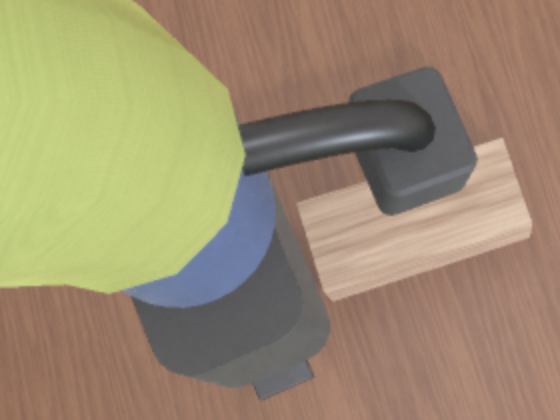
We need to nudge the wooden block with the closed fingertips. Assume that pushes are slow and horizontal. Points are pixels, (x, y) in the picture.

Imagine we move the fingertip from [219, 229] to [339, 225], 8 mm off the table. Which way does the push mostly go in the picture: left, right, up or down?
right

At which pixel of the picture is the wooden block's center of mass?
[416, 220]

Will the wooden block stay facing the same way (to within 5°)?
Yes
